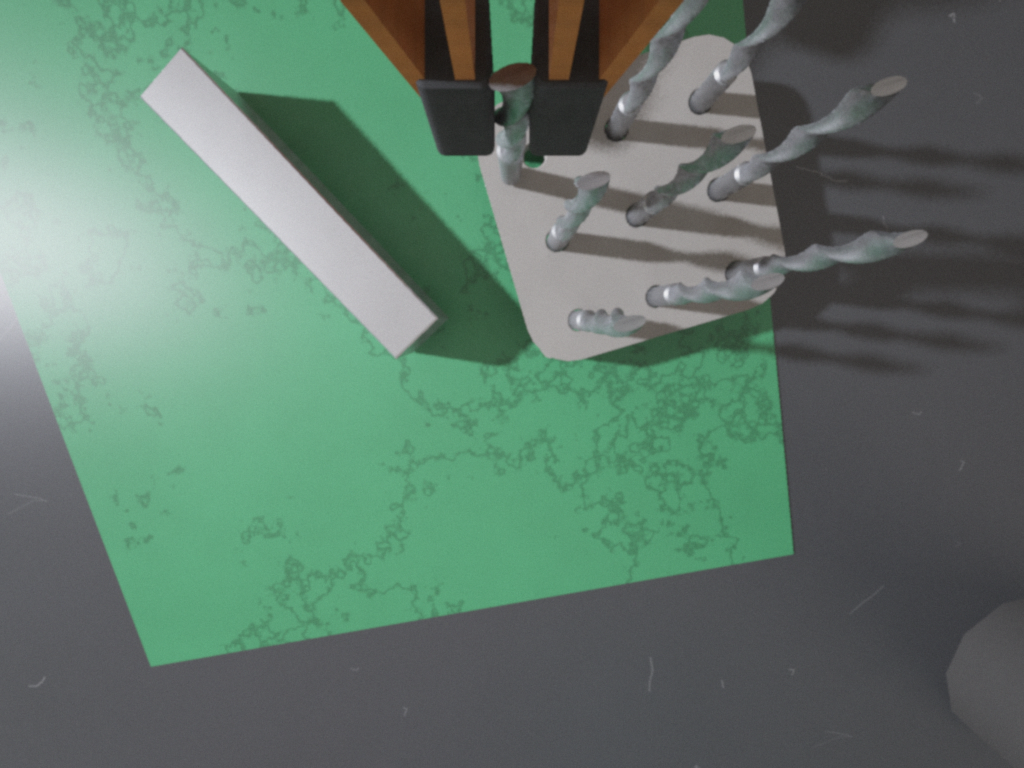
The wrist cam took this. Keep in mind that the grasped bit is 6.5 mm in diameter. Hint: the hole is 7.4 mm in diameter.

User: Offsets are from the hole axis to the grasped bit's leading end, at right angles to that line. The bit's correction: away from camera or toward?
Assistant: Away from the camera.

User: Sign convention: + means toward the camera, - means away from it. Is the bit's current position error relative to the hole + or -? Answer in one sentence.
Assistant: The error is +.

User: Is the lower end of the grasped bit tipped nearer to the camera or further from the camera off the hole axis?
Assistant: Further

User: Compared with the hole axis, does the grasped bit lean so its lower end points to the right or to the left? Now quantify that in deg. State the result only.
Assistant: 1.0 degrees left

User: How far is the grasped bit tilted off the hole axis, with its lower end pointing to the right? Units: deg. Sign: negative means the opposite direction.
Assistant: -1.0

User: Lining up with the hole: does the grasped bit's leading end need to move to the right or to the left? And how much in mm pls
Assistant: 7 mm right

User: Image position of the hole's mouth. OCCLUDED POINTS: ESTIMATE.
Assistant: [534, 155]

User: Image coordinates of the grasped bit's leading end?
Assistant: [510, 174]

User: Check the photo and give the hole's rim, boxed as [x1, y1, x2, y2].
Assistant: [522, 143, 545, 167]

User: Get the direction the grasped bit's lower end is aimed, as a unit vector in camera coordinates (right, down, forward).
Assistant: [-0.01, -0.32, 0.95]

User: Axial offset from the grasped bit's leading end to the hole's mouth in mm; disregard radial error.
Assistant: 2 mm

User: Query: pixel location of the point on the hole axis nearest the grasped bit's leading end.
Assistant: [534, 153]

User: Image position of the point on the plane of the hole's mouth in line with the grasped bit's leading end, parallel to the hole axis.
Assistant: [510, 176]

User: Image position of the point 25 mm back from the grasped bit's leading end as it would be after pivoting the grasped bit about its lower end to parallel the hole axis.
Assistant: [510, 142]
